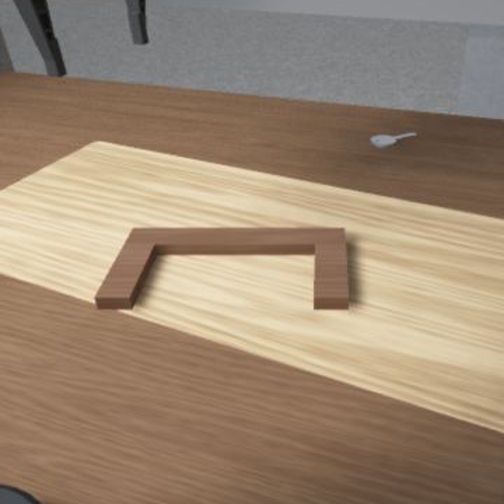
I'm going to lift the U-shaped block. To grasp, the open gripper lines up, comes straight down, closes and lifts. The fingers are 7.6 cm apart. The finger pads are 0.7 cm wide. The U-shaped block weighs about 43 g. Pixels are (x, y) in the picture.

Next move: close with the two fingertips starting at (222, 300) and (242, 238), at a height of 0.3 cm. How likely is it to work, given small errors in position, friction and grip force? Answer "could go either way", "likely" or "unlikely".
unlikely
